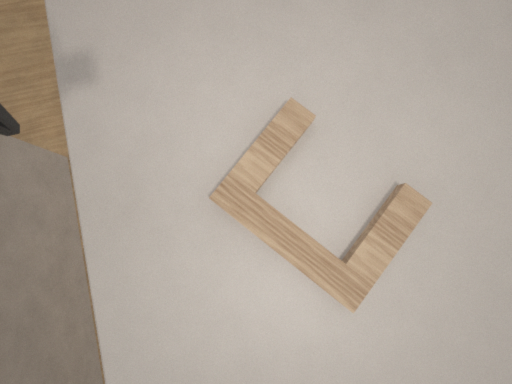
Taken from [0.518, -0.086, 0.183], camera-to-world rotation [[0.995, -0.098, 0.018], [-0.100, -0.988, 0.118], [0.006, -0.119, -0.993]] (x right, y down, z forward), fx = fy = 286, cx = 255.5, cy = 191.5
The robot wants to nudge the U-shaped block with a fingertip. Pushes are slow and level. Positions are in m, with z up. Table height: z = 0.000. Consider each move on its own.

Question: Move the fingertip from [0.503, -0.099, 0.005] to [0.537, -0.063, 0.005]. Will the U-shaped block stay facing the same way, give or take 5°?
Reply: No.

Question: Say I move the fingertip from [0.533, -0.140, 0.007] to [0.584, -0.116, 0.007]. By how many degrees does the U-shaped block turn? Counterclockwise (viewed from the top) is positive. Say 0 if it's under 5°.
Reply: 21

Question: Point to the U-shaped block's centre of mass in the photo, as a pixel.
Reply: [310, 212]

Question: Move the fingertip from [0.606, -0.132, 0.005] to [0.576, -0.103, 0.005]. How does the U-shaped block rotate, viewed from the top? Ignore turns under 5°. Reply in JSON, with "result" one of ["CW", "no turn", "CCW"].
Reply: {"result": "no turn"}

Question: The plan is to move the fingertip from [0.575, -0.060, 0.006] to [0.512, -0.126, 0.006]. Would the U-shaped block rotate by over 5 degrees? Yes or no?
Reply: No

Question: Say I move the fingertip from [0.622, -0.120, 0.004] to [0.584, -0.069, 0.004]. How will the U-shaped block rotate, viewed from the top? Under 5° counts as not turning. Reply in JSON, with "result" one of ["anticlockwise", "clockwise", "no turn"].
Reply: {"result": "anticlockwise"}
